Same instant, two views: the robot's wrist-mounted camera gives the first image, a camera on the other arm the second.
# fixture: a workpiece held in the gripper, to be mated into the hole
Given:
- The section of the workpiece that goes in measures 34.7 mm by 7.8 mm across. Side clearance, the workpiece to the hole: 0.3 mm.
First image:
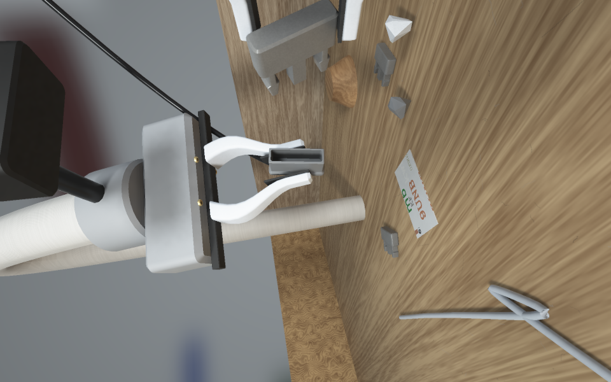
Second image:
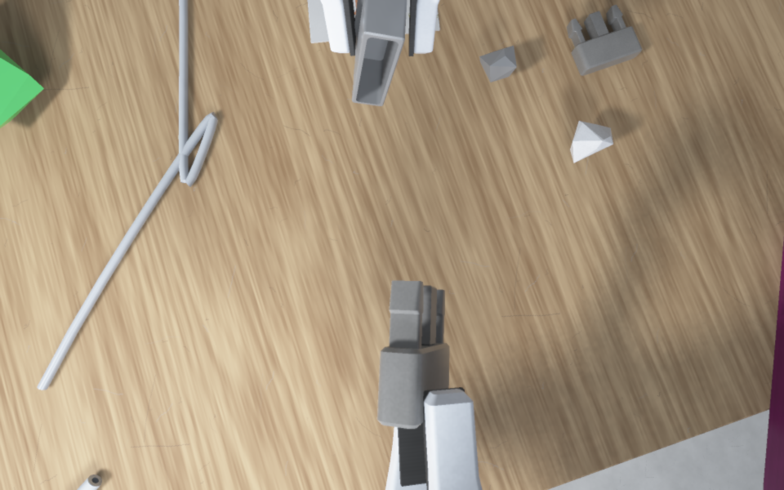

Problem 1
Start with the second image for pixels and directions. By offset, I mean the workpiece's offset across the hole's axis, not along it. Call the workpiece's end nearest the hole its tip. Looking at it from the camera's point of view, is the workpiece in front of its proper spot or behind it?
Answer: behind
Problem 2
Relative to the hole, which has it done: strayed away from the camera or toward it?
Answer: away
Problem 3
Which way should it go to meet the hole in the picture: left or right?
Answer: Left
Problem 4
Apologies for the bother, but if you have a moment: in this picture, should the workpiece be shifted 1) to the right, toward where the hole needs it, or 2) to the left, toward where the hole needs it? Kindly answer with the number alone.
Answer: 2
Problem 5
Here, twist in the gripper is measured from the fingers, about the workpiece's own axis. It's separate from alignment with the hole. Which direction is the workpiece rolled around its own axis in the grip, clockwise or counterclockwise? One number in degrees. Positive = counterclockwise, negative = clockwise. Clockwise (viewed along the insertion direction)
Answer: 29
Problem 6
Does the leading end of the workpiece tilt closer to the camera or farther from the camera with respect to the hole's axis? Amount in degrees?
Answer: Farther, 2 degrees
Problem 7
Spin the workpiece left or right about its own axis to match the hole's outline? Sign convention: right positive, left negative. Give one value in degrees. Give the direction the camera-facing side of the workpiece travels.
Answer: 29
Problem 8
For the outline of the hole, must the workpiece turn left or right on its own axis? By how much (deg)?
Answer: Right, 29 degrees
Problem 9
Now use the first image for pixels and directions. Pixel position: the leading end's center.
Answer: (296, 76)
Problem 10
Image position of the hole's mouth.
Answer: (296, 155)
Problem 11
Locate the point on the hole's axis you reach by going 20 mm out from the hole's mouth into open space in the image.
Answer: (296, 143)
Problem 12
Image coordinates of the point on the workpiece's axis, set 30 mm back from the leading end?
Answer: (293, 32)
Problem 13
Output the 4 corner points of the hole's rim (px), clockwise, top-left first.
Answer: (270, 149), (322, 150), (322, 161), (270, 161)
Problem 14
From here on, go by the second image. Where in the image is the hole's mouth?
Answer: (374, 75)
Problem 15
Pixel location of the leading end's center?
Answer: (421, 286)
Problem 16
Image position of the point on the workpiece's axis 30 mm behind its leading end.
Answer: (417, 394)
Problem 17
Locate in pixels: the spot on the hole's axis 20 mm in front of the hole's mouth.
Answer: (370, 138)
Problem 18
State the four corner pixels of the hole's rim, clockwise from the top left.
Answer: (367, 36), (399, 42), (379, 104), (355, 101)
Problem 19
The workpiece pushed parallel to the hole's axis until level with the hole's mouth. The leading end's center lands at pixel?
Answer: (430, 84)
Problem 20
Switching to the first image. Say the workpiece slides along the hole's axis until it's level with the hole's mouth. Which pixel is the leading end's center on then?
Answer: (297, 131)
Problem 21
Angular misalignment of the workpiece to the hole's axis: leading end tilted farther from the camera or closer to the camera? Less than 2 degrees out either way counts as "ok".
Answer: ok
